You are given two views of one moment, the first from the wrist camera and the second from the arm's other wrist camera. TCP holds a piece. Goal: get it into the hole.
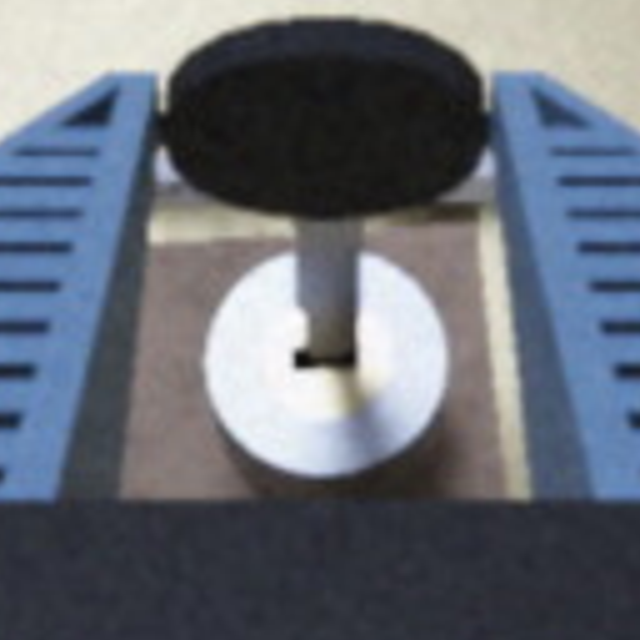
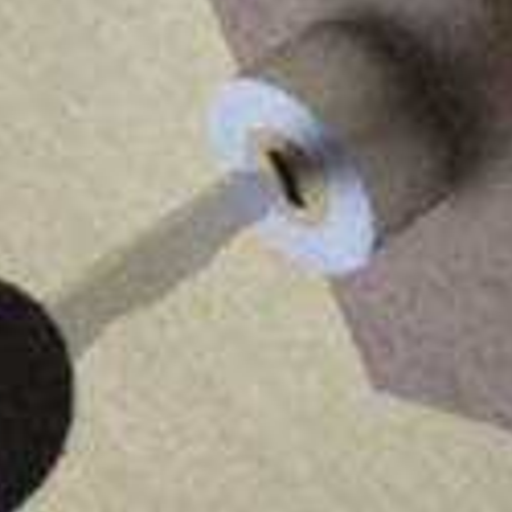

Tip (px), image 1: (324, 345)
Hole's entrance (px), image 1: (326, 357)
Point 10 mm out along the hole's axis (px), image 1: (323, 316)
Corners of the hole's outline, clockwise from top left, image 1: (289, 345), (361, 341), (363, 369), (290, 373)
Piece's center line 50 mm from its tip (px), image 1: (324, 88)
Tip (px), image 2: (274, 183)
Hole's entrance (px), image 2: (286, 178)
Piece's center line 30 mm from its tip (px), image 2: (60, 330)
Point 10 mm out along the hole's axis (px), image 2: (218, 227)
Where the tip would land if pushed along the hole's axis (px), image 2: (281, 178)
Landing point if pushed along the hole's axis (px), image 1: (325, 349)
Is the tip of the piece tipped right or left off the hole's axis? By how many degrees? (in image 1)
Left, 1°
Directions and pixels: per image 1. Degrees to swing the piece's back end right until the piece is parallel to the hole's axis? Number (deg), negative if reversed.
-1
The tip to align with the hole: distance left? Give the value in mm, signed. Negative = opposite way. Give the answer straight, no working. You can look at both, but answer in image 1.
-0.1
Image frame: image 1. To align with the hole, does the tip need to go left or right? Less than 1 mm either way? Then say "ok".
ok
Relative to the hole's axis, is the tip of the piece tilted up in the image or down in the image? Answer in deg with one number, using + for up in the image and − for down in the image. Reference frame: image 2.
-1
